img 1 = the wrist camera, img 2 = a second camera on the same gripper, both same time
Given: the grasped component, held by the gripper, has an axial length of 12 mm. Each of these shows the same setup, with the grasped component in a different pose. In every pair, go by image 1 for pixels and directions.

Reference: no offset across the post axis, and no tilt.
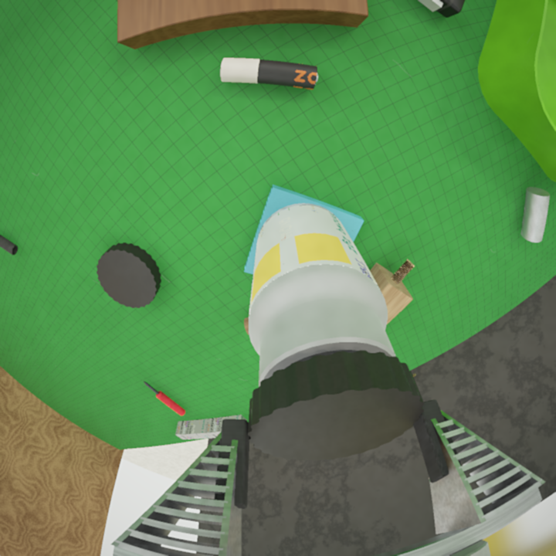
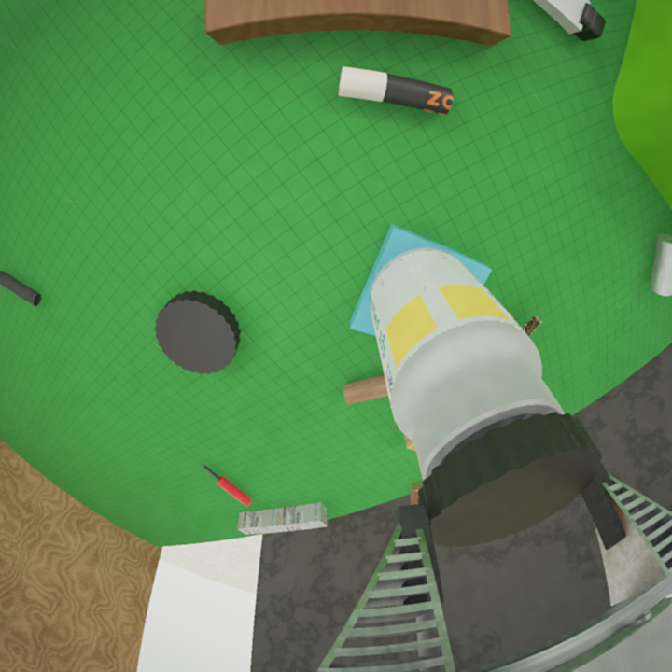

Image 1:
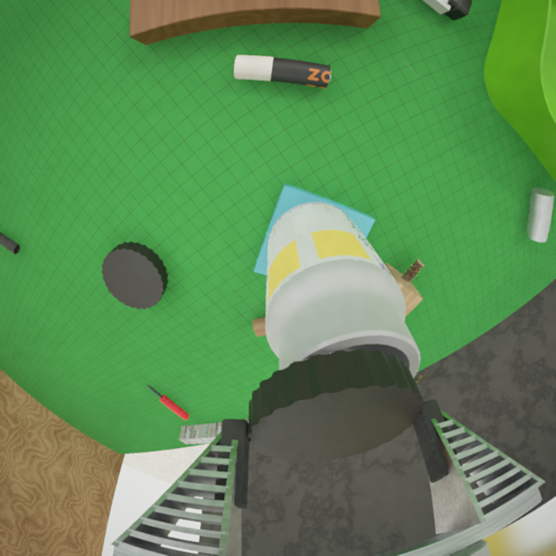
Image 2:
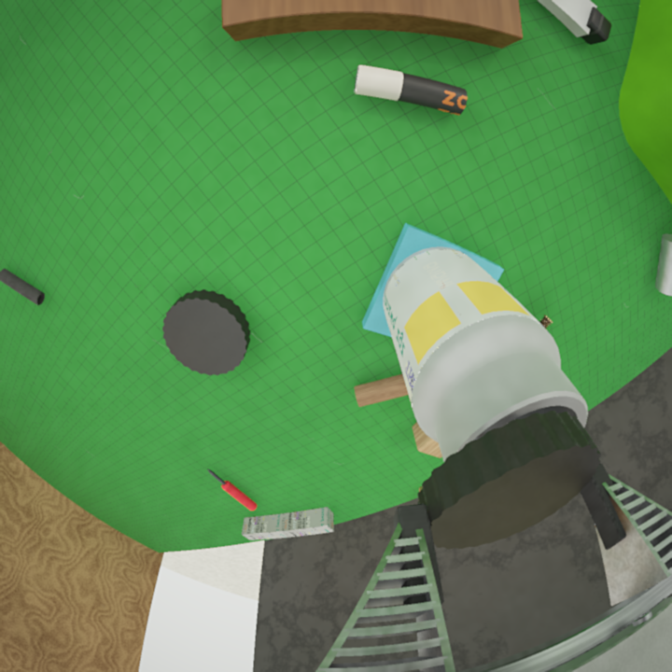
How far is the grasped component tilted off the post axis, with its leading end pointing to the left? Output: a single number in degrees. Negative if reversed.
1.4
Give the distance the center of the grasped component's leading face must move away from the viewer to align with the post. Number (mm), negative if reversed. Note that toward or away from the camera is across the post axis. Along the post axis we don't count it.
-1.4
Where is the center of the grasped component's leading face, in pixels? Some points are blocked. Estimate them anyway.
[332, 403]
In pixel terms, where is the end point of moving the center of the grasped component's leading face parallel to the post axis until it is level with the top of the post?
[330, 392]
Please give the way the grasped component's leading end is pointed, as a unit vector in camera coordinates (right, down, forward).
[-0.04, -0.53, 0.84]

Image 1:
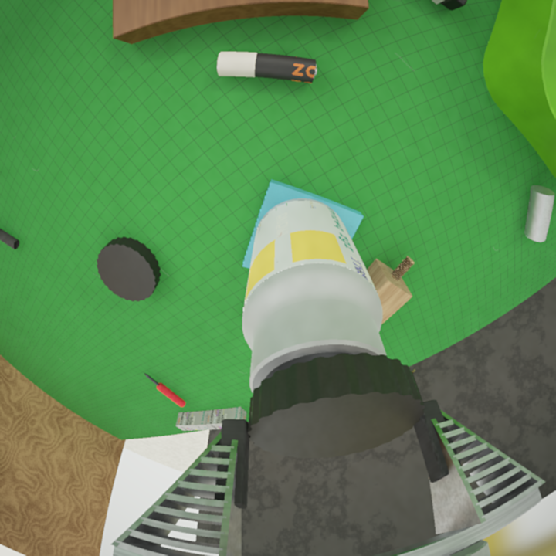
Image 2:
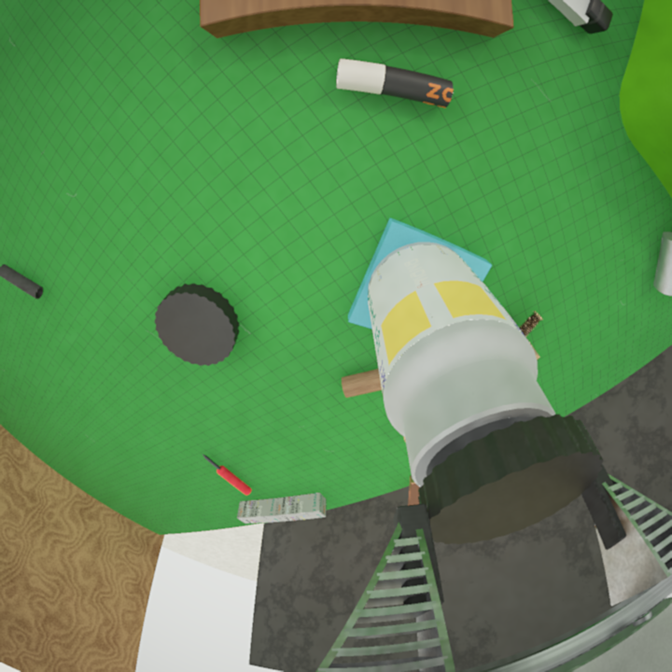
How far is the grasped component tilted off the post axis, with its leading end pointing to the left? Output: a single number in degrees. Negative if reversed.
-0.1
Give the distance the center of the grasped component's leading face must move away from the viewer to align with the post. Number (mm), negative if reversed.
0.2
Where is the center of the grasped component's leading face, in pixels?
[333, 402]
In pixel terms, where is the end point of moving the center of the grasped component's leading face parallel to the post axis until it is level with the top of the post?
[331, 385]
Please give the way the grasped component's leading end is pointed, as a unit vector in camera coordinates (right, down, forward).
[0.00, -0.58, 0.81]

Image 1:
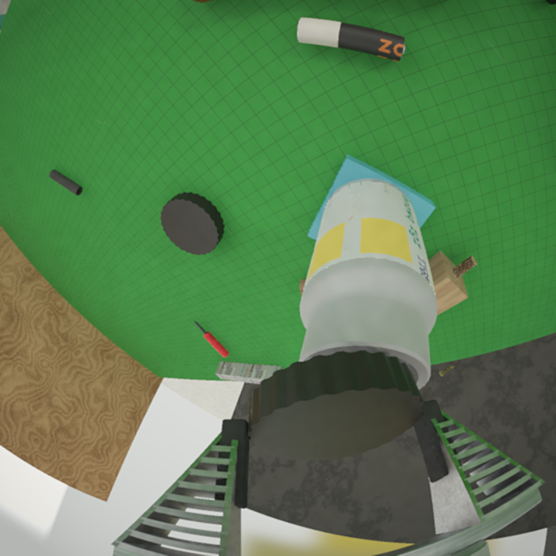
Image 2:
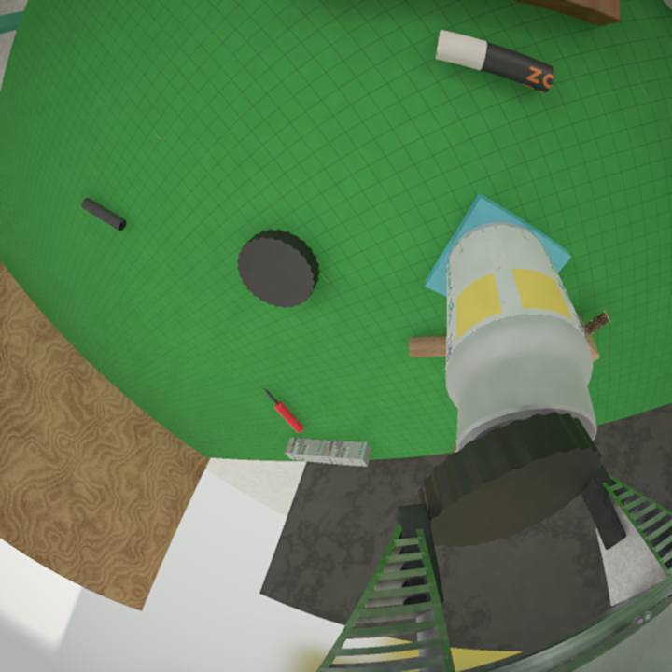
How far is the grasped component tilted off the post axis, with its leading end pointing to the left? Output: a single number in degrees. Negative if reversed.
17.8
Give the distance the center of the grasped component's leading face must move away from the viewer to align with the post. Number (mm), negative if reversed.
4.1
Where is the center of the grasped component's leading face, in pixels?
[333, 403]
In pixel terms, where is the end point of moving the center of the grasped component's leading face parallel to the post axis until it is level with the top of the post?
[338, 372]
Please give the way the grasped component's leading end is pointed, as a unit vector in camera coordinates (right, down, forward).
[-0.02, -0.55, 0.83]

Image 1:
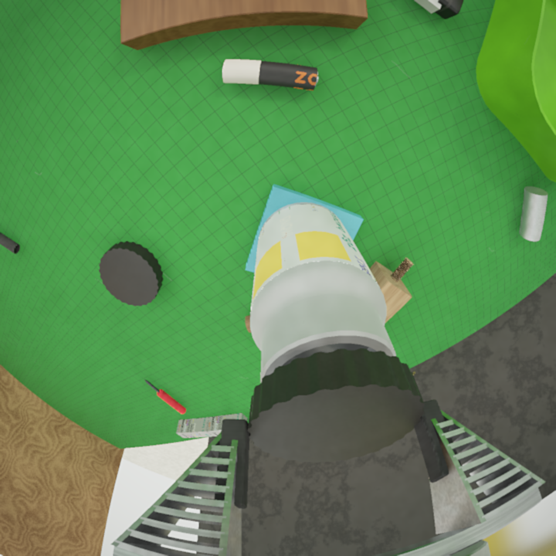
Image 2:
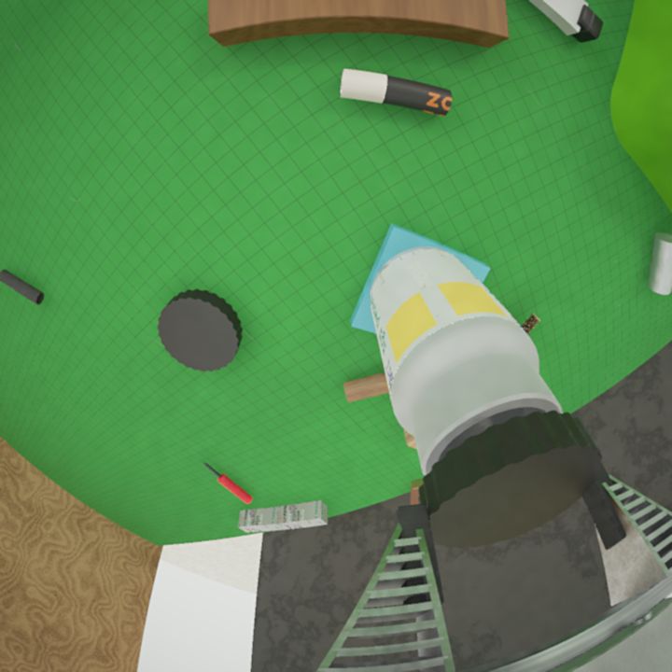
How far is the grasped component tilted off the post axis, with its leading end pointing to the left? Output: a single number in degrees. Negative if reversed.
-1.8
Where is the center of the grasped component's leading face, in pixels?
[334, 403]
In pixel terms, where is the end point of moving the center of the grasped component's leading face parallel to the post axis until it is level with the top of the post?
[330, 381]
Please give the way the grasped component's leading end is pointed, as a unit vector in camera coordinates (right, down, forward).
[0.02, -0.52, 0.85]

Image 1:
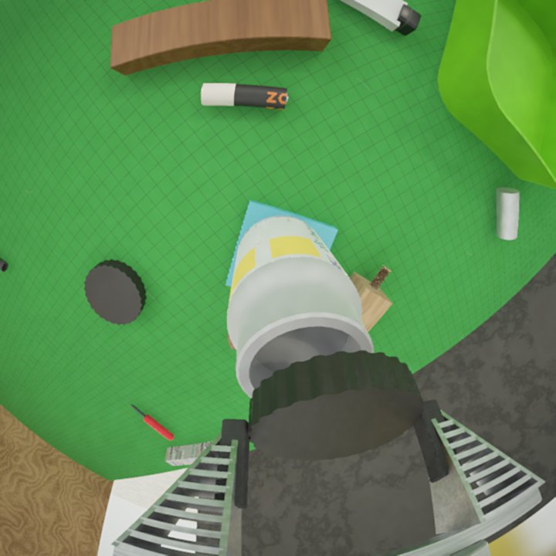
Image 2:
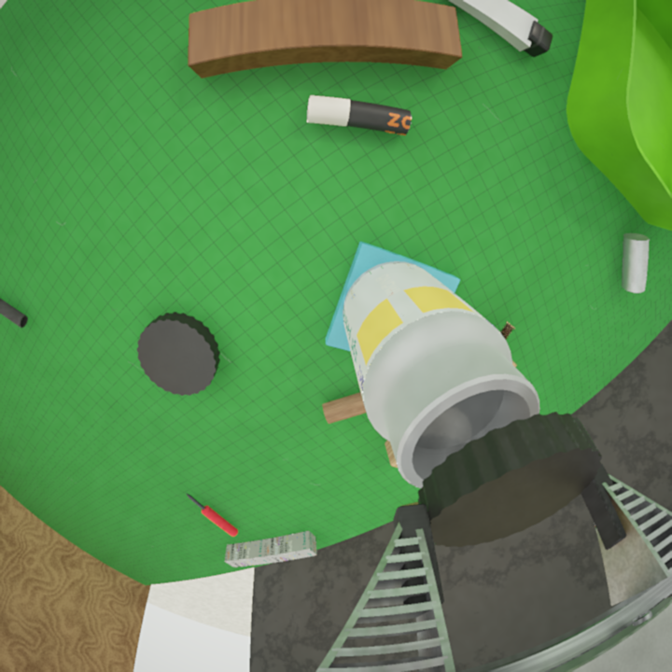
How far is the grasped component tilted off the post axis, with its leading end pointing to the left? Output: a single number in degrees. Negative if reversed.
-5.4
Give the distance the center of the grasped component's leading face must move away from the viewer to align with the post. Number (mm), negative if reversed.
-5.7
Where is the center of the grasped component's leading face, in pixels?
[333, 403]
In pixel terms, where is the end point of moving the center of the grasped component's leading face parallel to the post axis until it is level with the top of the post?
[325, 378]
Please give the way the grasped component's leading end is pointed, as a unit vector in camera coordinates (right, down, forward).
[-0.02, -0.55, 0.83]
